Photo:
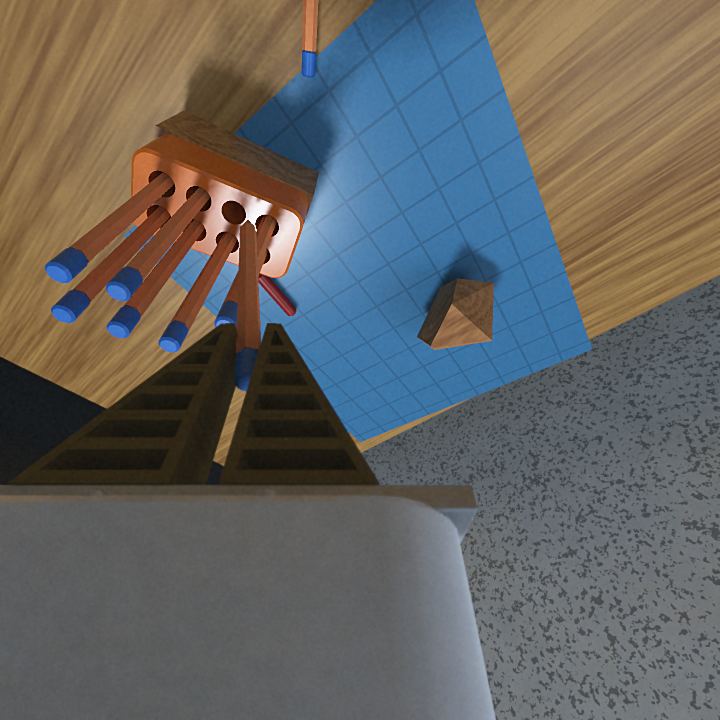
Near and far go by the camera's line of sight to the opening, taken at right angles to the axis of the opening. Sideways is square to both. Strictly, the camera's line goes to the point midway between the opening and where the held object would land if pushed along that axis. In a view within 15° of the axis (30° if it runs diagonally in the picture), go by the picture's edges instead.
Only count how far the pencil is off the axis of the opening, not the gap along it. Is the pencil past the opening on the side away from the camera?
No

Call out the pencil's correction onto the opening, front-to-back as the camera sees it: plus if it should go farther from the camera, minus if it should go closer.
+7.8 mm

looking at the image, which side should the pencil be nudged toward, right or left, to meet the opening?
left

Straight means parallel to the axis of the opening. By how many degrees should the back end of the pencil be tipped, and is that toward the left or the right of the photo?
9°, toward the left.

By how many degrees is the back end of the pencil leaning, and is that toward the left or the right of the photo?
9°, toward the right.

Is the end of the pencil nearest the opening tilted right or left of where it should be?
left

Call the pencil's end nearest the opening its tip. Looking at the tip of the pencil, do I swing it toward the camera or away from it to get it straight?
Toward
